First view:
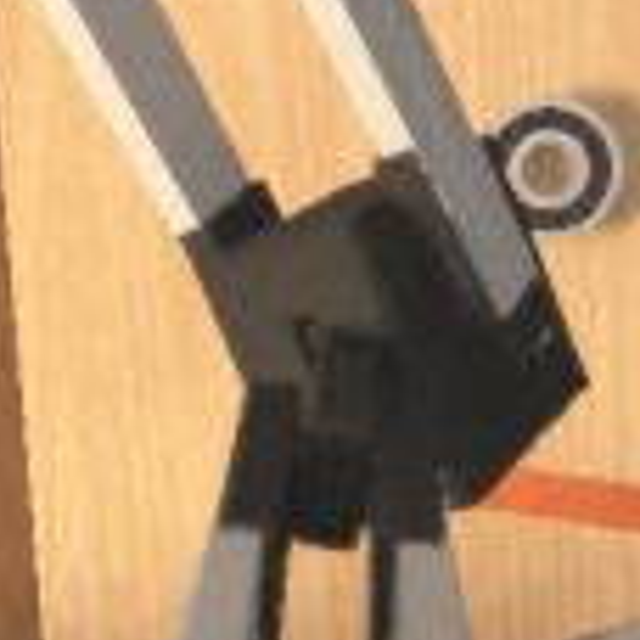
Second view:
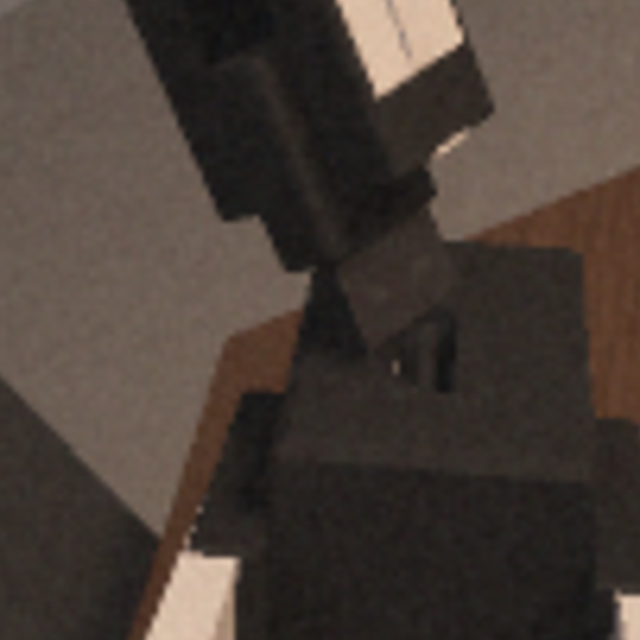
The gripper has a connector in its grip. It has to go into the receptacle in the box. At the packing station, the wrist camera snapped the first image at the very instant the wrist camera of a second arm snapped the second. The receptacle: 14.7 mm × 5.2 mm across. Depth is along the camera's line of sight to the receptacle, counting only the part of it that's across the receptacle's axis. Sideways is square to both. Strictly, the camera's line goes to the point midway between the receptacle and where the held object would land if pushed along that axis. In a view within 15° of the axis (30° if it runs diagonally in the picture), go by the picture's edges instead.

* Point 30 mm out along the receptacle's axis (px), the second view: [449, 35]

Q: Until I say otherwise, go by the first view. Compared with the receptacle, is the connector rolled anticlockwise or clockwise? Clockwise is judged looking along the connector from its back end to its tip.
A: Clockwise

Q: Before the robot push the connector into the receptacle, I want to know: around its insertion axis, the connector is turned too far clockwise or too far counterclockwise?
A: Too far clockwise

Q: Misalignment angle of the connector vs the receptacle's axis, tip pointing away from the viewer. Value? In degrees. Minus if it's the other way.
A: 21

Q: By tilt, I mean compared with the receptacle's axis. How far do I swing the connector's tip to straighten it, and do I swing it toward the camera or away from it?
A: 21°, toward the camera

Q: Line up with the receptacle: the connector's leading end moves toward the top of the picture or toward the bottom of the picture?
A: Up

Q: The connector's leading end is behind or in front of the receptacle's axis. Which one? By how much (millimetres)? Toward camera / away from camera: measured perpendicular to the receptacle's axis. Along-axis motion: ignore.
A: 2.1 mm in front
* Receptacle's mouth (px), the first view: [324, 367]
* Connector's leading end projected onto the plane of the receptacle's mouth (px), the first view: [346, 374]
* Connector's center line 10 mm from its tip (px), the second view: [359, 224]
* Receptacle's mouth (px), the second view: [427, 346]
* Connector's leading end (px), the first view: [340, 378]
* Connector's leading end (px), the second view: [399, 322]
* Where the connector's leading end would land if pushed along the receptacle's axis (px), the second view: [399, 335]

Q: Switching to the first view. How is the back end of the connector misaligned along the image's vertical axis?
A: Tilted down

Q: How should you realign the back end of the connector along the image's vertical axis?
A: Tilt it up
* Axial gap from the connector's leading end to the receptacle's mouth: 1.4 mm
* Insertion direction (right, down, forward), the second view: [-0.01, 0.86, 0.51]
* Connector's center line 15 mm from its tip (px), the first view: [337, 431]

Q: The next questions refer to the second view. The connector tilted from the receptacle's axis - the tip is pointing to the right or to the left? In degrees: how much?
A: 25 deg right

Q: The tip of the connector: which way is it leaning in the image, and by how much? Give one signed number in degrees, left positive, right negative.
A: -25°
